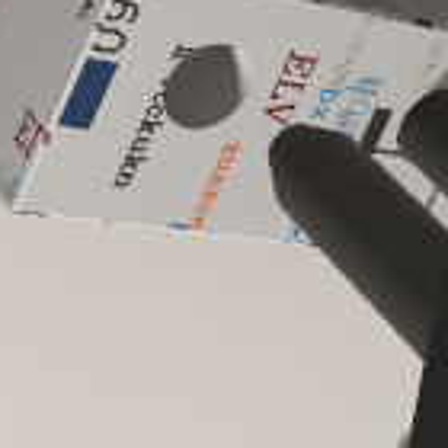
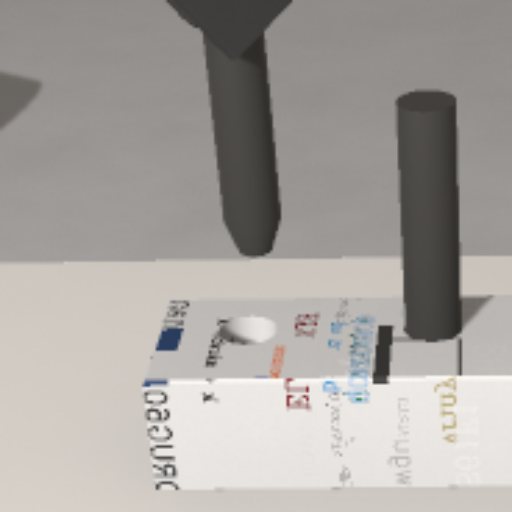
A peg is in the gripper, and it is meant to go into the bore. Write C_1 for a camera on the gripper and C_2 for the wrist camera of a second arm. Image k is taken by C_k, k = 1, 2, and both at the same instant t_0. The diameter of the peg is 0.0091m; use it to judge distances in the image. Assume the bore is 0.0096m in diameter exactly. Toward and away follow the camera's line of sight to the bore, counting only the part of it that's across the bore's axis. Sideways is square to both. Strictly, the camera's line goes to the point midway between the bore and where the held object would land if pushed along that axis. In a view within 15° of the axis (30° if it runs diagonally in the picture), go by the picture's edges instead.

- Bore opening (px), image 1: (208, 86)
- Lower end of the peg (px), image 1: (292, 148)
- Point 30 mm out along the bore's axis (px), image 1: (351, 245)
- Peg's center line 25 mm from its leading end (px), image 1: (425, 282)
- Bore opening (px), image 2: (248, 330)
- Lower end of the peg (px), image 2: (255, 250)
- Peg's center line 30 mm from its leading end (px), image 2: (237, 65)
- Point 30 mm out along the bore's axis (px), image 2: (232, 156)
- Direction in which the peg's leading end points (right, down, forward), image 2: [0.04, 0.88, 0.48]
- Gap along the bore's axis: 13.7 mm
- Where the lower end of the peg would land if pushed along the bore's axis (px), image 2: (262, 327)
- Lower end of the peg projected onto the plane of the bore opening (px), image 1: (230, 81)

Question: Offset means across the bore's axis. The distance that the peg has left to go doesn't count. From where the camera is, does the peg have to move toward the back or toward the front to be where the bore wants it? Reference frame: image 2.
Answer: front

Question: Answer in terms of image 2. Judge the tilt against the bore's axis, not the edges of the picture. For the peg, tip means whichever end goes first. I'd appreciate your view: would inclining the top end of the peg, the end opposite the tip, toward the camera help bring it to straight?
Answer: Yes

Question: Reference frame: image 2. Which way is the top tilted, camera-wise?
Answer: Away from the camera.

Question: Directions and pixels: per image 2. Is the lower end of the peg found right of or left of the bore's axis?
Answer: Right

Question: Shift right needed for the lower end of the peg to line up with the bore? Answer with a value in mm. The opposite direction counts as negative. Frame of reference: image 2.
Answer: -2.4

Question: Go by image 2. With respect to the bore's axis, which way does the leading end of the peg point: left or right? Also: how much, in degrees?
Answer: Right, 1°
